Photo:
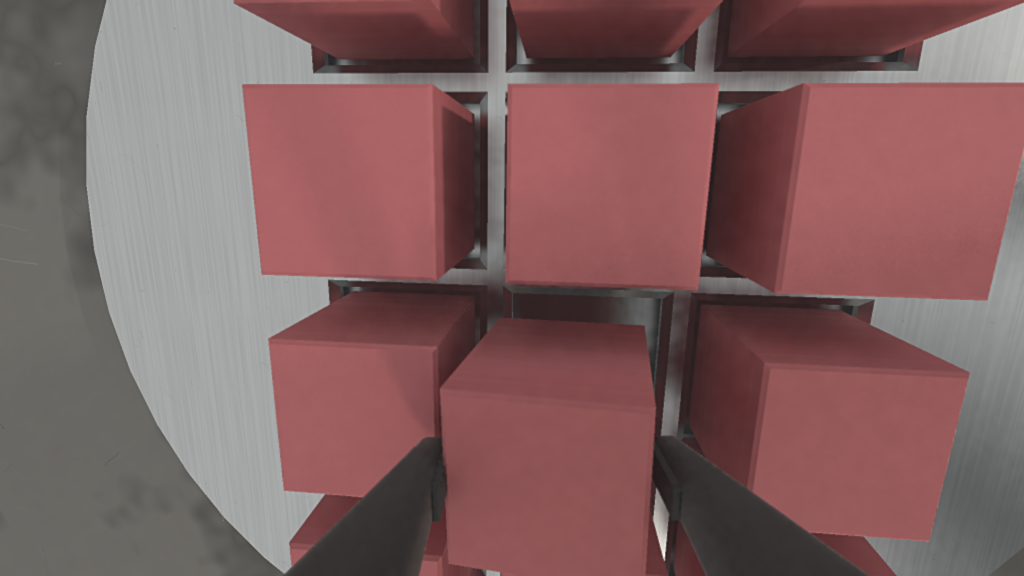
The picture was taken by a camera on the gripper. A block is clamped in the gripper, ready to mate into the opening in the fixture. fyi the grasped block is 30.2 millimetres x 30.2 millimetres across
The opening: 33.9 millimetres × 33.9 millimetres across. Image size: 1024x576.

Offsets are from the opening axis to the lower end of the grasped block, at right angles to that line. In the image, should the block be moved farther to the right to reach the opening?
Yes

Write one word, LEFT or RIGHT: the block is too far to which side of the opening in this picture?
LEFT

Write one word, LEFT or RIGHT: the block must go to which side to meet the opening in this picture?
RIGHT

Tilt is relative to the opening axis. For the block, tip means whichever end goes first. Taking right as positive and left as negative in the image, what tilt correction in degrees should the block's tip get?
-7°

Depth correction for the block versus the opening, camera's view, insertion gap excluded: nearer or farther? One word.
nearer

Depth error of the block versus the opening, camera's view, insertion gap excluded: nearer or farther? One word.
farther

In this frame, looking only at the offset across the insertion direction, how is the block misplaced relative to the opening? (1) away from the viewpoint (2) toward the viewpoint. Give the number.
1
